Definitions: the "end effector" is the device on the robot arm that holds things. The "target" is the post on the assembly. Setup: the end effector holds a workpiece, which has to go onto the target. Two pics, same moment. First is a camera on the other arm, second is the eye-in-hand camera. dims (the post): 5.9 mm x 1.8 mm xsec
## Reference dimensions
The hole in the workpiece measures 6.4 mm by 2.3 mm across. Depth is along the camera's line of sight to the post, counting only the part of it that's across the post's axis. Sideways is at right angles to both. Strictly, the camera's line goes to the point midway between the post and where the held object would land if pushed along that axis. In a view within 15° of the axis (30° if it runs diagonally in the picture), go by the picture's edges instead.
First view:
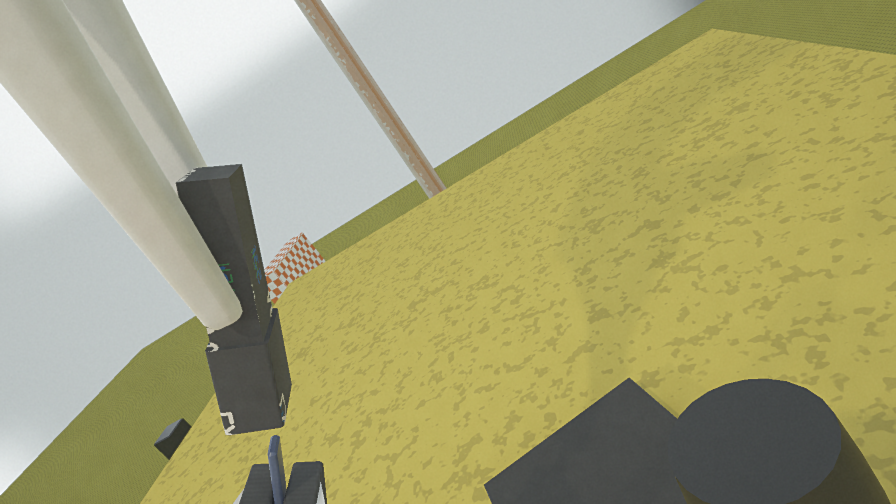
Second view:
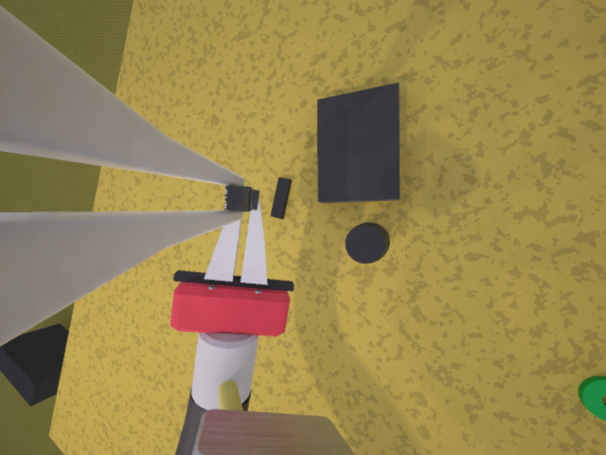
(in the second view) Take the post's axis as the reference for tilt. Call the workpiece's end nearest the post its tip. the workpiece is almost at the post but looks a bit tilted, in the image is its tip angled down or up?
its tip is angled down.

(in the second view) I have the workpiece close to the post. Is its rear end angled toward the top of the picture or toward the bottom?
Top

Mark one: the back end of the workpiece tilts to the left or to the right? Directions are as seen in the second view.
left

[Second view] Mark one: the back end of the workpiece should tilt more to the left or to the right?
right

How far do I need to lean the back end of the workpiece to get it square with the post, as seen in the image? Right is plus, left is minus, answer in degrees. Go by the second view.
3°

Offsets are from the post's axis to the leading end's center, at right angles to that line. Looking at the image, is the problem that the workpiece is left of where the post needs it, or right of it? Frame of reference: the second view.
It's left of it.

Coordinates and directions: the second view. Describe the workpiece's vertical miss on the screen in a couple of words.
Too far up

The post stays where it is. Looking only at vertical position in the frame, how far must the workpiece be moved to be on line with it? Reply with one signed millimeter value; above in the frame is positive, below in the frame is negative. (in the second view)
-2 mm

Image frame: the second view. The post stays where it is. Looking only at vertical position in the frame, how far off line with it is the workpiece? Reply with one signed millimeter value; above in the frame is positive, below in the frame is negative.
+2 mm
